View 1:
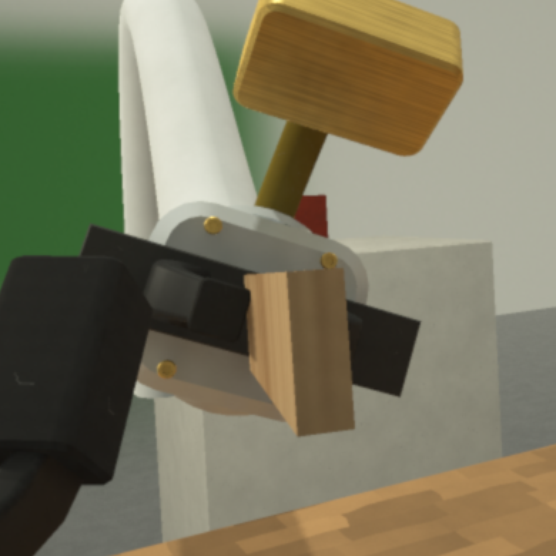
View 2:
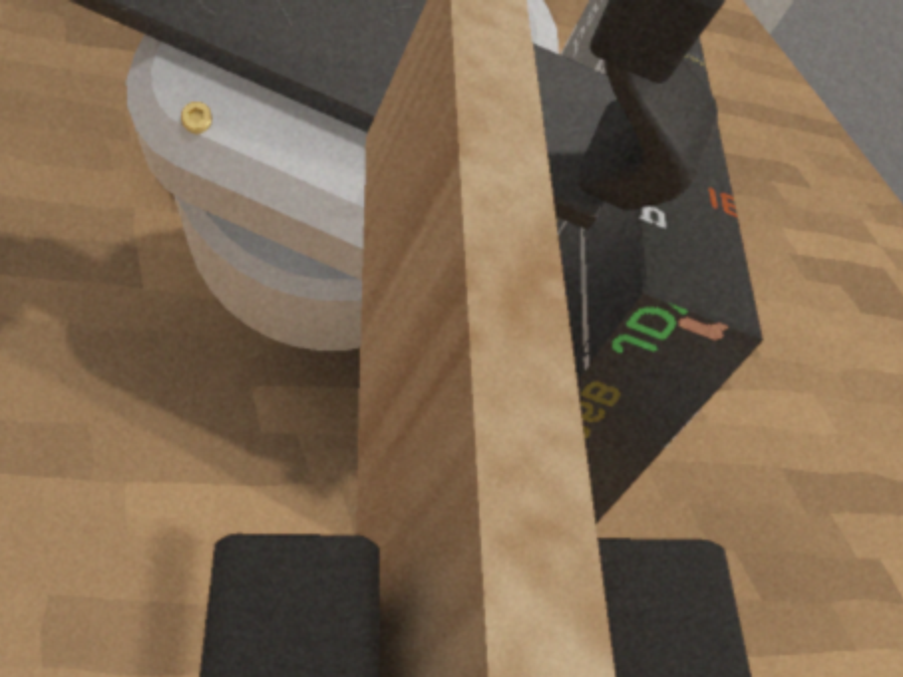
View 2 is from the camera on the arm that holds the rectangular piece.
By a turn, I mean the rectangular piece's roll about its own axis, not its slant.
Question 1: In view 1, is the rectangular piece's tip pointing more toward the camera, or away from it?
toward
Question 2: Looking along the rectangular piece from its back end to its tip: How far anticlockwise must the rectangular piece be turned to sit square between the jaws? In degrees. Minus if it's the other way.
21
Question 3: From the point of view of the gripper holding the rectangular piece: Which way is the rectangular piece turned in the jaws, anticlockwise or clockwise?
clockwise
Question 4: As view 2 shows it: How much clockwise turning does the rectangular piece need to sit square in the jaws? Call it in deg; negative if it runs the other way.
-21
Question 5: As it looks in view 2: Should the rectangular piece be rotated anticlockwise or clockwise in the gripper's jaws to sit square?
anticlockwise
